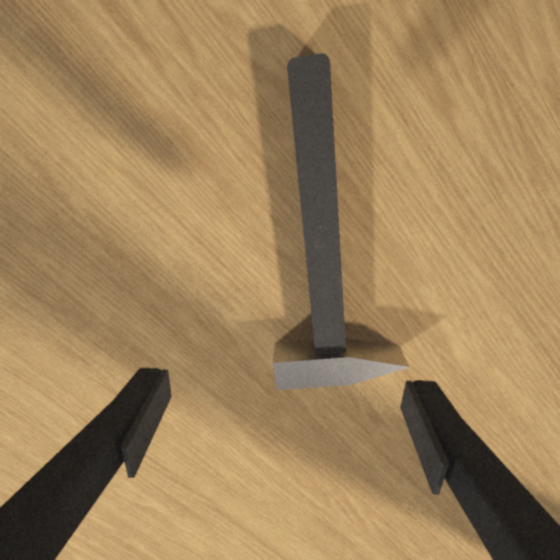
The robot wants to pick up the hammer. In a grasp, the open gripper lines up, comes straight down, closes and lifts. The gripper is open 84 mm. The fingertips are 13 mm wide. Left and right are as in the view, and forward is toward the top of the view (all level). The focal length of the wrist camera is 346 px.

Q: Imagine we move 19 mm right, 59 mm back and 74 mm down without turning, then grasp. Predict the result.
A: It slips out as the fingers close.

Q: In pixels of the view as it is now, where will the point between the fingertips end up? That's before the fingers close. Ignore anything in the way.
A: [319, 380]

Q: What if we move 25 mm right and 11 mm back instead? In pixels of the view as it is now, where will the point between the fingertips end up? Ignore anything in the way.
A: [353, 413]

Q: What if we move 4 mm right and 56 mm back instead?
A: [295, 491]

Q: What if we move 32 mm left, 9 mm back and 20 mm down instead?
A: [212, 369]

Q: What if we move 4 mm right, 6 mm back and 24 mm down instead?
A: [296, 360]

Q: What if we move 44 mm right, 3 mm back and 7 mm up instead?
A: [412, 411]

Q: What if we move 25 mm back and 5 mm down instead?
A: [285, 427]

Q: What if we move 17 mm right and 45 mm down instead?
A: [323, 324]

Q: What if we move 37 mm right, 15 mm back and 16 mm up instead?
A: [393, 459]
